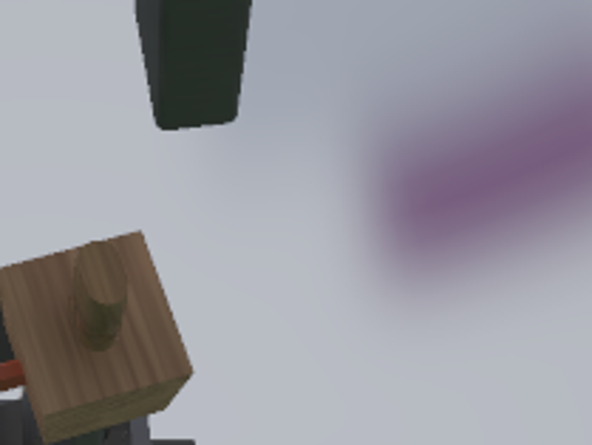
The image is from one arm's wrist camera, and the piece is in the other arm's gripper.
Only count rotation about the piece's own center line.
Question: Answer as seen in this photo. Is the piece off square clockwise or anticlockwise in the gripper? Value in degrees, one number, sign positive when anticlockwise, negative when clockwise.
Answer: +15
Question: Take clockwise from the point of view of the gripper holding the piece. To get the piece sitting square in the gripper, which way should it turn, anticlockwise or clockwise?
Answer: anticlockwise
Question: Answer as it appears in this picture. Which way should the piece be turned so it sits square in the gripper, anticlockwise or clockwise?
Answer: clockwise
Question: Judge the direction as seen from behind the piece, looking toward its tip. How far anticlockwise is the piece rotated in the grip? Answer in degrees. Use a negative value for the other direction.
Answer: -15
